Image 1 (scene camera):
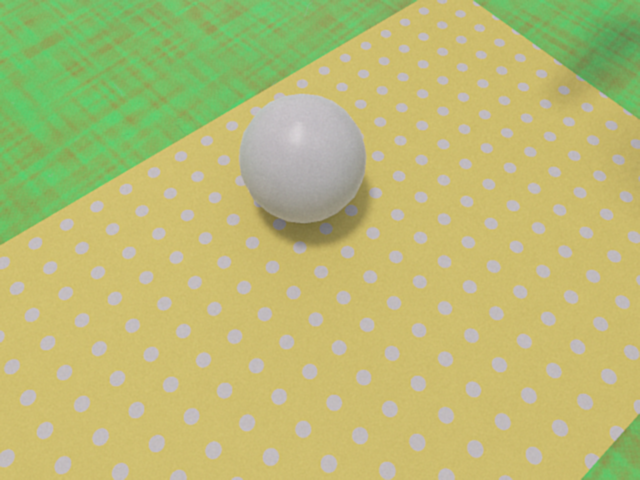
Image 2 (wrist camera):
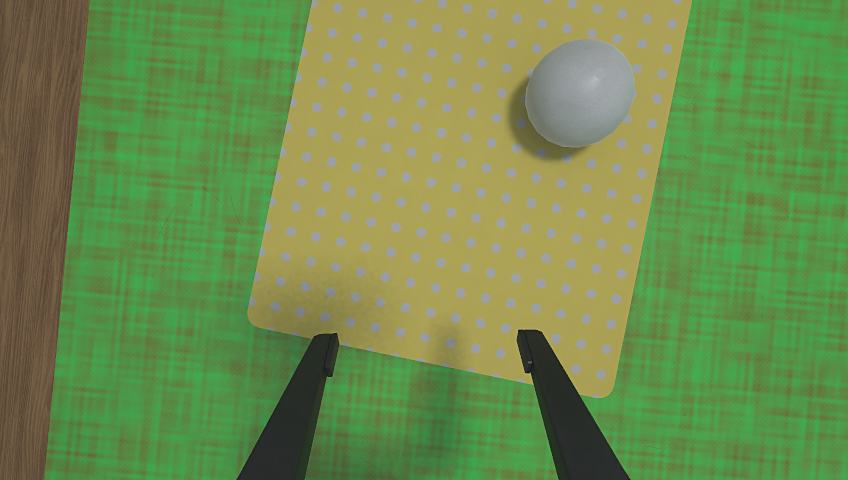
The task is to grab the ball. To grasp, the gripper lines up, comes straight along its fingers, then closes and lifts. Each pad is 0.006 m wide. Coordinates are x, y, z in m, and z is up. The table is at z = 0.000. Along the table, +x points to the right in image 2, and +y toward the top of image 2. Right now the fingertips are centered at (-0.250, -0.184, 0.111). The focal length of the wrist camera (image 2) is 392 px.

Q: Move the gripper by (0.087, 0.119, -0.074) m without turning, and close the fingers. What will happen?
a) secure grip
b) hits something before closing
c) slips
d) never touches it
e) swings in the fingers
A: a

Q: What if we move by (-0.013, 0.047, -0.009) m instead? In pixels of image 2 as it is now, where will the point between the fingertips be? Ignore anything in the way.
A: (394, 214)

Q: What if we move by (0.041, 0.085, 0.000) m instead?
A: (536, 110)

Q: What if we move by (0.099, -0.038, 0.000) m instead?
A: (693, 439)
